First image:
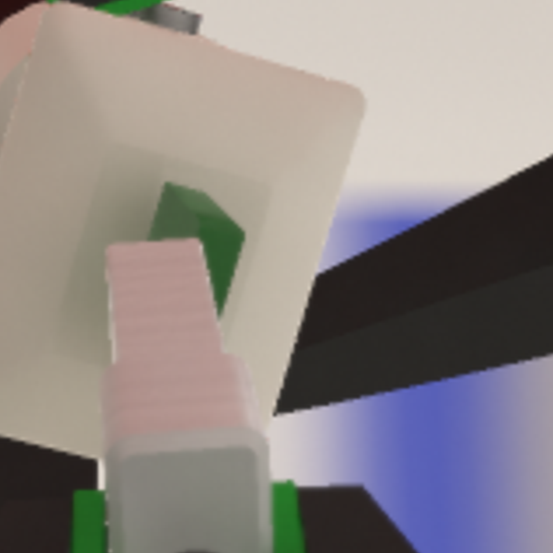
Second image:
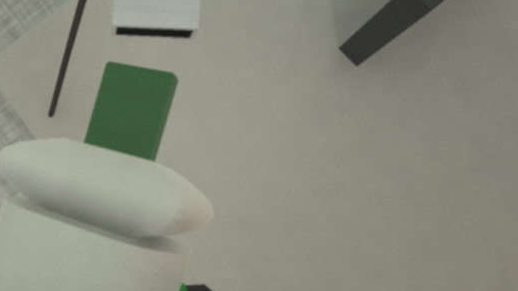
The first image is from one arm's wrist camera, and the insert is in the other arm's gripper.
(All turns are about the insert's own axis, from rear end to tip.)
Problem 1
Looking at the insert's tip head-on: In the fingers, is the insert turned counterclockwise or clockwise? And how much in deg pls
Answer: clockwise, 27°
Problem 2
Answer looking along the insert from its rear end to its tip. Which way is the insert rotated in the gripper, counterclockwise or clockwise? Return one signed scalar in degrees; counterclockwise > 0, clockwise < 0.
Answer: +27
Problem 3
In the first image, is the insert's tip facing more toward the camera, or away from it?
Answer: toward
